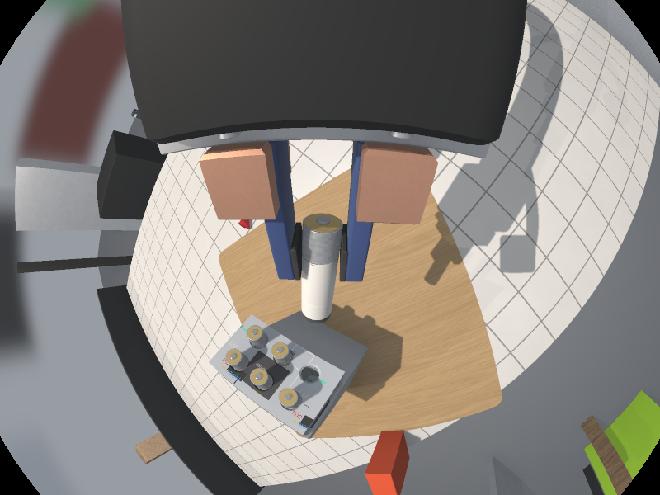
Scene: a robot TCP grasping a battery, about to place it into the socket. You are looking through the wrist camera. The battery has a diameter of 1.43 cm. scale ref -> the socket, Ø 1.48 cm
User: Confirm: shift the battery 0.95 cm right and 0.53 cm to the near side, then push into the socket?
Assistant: No. That move goes the wrong way. Tilt the battery's tail end 6° left and 8° to the near side, pivoting on its leading end. Shift the battery 0.95 cm left and 0.53 cm to the near side. Then guide it straight in.
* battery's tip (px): [316, 312]
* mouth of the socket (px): [310, 373]
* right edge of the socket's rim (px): [319, 372]
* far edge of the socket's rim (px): [308, 365]
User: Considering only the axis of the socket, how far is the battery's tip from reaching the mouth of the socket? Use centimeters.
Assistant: Unclear from this far: roughly 7.60 to 9.70 cm. A closer look would help.
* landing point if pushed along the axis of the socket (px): [320, 365]
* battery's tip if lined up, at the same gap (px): [298, 324]
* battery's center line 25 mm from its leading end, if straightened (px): [313, 281]
